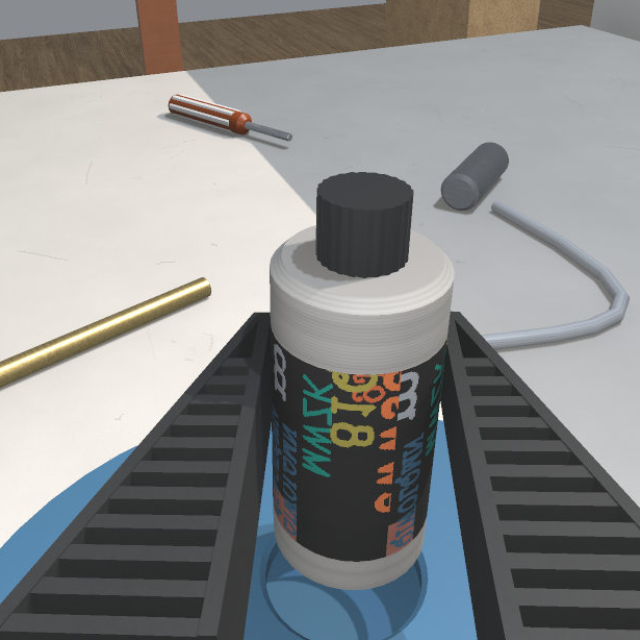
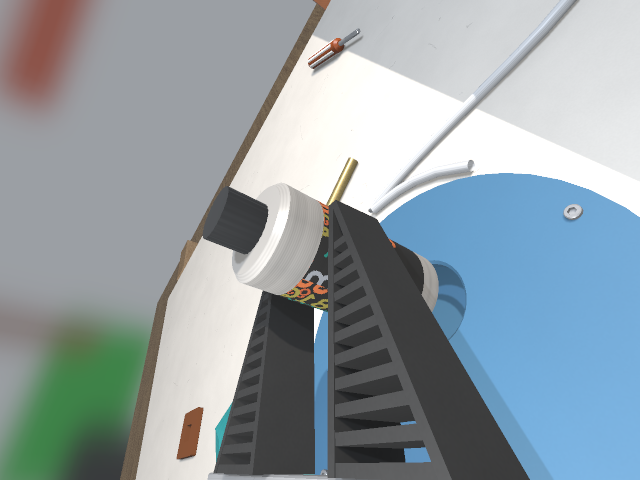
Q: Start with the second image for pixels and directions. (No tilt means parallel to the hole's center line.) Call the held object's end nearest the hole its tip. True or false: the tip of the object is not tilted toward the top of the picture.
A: True

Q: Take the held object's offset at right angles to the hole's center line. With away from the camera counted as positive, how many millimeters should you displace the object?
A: 0.9 mm

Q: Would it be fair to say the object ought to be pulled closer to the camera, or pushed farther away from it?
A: pushed

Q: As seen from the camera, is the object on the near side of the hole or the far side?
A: near
